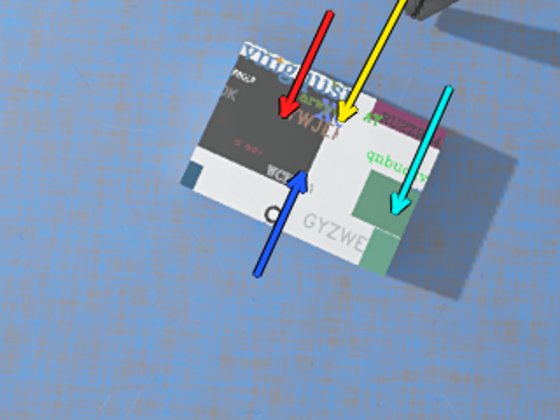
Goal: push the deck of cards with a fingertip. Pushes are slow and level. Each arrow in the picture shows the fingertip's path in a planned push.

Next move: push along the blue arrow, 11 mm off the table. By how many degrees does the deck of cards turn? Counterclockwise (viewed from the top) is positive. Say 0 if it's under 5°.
0
